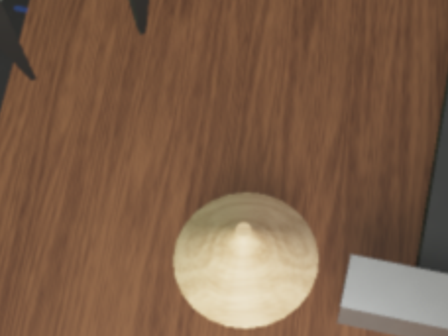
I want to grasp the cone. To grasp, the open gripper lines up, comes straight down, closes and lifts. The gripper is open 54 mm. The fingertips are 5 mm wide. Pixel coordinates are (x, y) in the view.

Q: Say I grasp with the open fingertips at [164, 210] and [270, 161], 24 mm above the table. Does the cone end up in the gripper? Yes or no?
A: No
